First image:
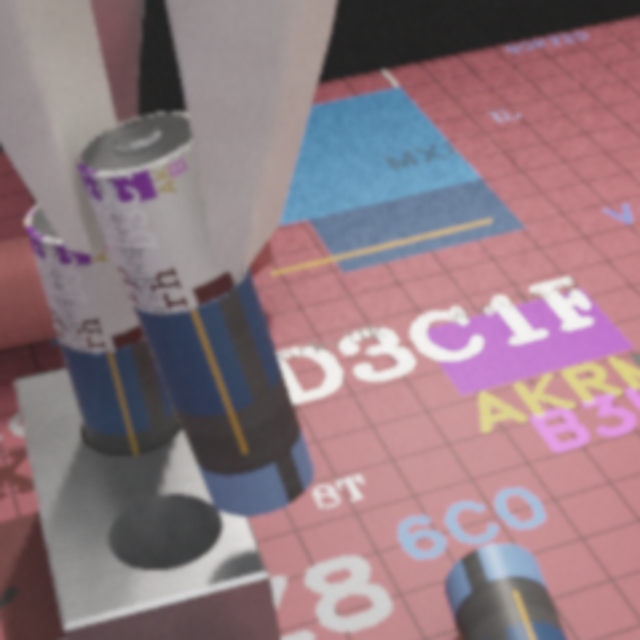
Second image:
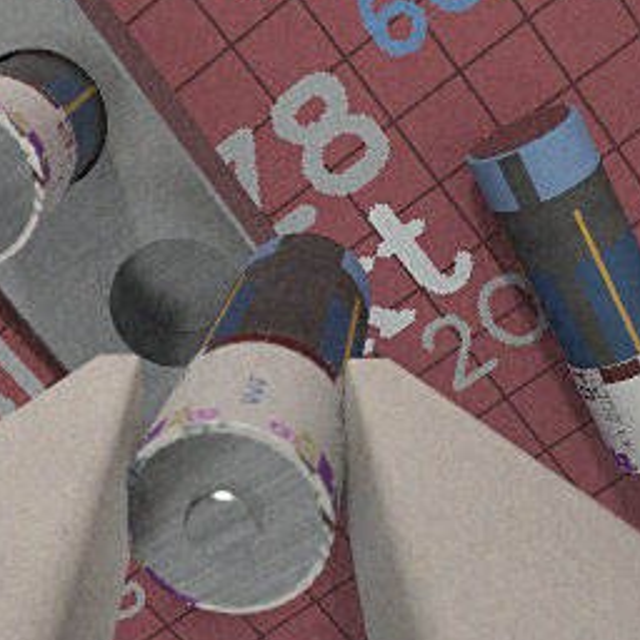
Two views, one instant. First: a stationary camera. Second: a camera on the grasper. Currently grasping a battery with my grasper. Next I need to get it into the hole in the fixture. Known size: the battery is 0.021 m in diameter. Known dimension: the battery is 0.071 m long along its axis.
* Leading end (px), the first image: (262, 483)
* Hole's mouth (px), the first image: (165, 531)
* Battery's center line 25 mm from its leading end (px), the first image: (224, 376)
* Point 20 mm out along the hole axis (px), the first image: (146, 454)
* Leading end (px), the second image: (303, 296)
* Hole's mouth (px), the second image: (177, 304)
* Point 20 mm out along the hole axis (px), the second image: (168, 345)
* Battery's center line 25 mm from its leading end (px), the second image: (283, 354)
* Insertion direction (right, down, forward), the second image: [0.03, -0.32, 0.95]
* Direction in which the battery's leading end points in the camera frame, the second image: [0.19, -0.33, 0.93]
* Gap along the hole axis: 12.6 mm
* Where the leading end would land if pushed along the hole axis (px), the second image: (300, 274)
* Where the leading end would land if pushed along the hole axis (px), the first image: (271, 530)

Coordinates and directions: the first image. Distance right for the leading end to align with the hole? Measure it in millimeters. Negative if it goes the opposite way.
-20.5

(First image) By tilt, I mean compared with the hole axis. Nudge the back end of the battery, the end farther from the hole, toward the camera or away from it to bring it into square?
Toward the camera

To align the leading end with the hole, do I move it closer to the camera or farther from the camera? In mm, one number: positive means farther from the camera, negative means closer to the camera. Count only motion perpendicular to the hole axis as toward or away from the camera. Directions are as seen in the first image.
+6.1

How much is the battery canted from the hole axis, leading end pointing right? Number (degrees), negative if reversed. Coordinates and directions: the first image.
+8.0

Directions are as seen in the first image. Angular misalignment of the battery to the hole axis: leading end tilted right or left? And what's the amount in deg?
8.0° right

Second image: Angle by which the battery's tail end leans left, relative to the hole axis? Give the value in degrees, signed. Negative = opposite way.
+9.0

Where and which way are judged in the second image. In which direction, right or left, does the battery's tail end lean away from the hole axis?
Left
